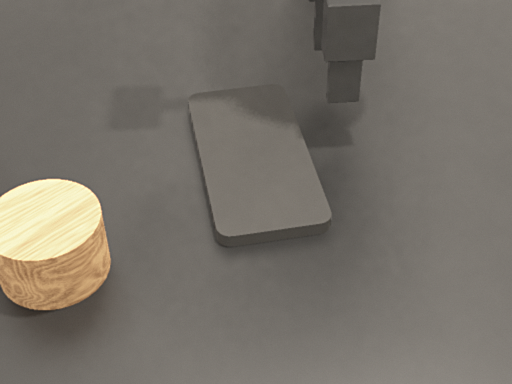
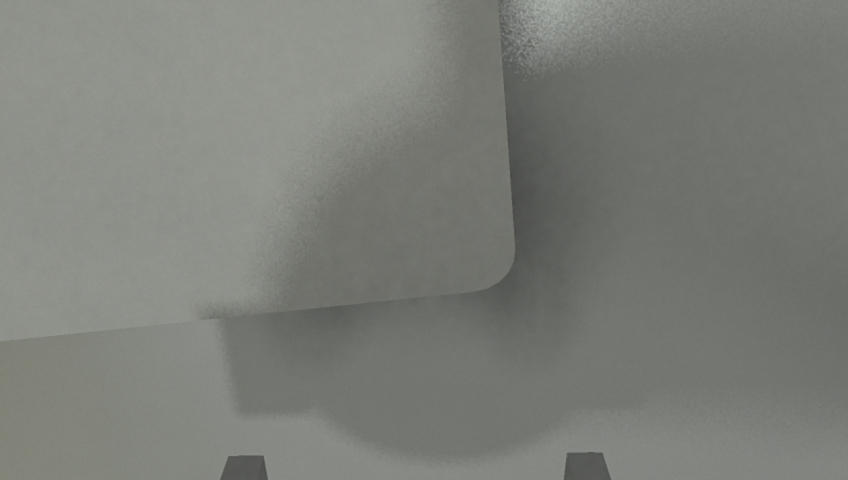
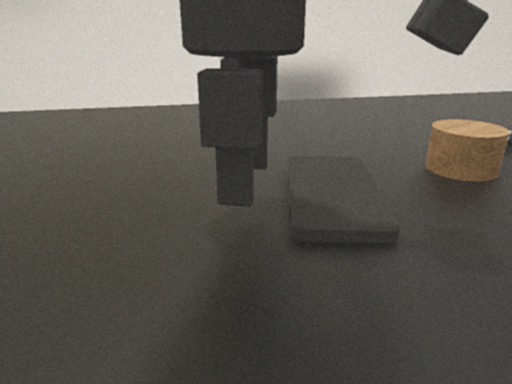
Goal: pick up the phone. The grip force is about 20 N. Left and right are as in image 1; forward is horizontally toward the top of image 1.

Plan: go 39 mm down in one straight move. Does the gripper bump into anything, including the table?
Yes.
